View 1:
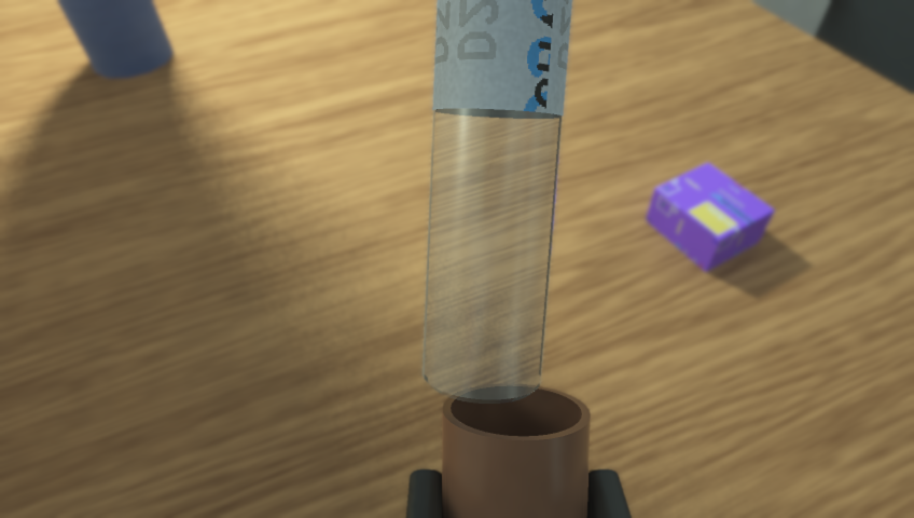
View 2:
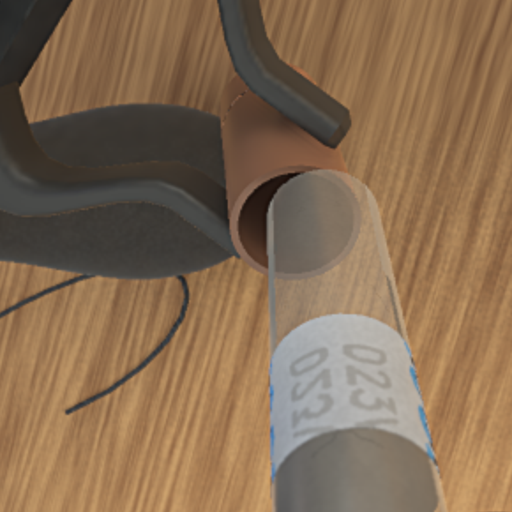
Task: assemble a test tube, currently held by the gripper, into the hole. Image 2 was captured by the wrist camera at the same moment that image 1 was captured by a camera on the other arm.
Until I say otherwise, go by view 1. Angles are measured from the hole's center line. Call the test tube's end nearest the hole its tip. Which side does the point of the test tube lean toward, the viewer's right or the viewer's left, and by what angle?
The viewer's left, 3°
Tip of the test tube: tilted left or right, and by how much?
Left by 3°
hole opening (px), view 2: [296, 224]
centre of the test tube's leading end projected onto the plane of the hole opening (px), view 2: [319, 204]
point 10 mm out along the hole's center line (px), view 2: [302, 255]
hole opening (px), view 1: [515, 408]
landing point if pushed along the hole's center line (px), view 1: [480, 405]
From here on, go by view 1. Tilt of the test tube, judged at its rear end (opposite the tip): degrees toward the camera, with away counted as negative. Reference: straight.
3°
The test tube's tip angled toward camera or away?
away
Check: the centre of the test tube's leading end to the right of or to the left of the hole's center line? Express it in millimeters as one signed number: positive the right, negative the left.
-5.3
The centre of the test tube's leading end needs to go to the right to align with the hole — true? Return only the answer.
yes
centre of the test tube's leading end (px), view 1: [481, 380]
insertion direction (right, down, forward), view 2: [-0.07, -0.44, 0.90]
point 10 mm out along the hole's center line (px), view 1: [516, 344]
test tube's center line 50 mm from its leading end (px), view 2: [348, 428]
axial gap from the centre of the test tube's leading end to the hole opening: 3.9 mm
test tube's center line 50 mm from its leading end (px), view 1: [501, 39]
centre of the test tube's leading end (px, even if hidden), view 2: [322, 216]
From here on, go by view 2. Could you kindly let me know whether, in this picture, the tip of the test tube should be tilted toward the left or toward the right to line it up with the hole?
The tip should be tilted toward the left.
